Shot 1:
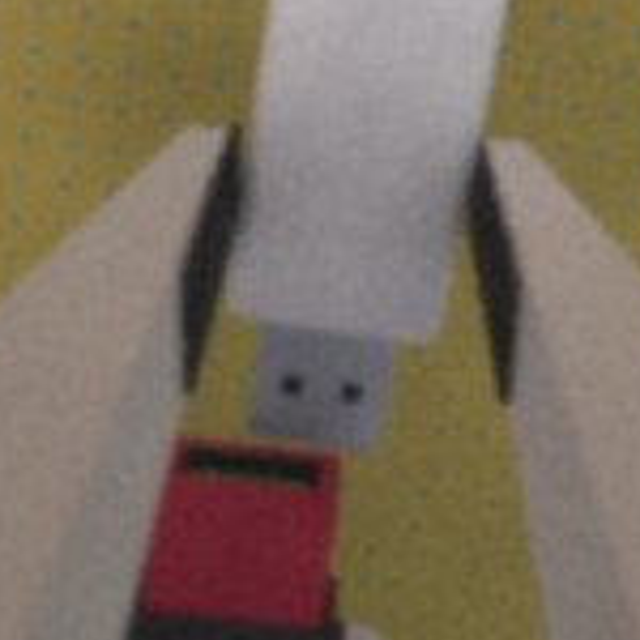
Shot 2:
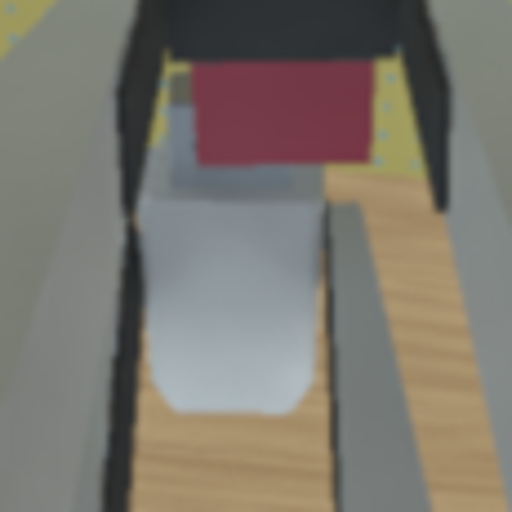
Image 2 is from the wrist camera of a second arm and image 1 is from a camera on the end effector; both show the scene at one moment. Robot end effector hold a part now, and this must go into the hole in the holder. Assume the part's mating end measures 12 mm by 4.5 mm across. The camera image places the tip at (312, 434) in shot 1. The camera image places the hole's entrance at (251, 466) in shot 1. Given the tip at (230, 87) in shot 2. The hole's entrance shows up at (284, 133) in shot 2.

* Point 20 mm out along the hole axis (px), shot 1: (277, 253)
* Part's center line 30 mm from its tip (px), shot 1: (367, 117)
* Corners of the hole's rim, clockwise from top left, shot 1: (183, 444), (323, 461), (321, 489), (176, 472)
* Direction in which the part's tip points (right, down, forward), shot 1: [-0.18, 0.92, 0.35]
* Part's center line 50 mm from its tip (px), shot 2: (233, 386)
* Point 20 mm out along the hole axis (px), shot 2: (286, 272)
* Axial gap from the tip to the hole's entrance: 0.4 mm
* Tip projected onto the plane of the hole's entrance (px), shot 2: (230, 85)
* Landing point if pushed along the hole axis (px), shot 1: (311, 438)
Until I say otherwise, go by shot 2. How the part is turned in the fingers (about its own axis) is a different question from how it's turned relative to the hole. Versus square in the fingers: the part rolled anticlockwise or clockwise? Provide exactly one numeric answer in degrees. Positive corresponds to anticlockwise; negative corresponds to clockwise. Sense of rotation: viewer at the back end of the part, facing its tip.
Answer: 1
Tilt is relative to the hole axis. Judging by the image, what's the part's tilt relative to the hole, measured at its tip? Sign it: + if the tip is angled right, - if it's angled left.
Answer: 2°
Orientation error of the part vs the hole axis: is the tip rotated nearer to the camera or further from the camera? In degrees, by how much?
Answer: Nearer, 1 deg
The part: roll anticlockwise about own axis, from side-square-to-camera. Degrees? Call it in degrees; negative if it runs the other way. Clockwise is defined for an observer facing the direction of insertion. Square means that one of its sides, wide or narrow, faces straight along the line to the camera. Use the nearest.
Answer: 2
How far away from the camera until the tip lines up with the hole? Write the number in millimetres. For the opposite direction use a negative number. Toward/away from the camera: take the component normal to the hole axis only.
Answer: -6.6
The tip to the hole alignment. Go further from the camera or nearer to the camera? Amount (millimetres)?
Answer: Nearer, 6.6 mm
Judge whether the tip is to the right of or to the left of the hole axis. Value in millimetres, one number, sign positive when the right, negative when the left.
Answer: -4.8
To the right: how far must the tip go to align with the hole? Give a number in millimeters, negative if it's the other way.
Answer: 4.8
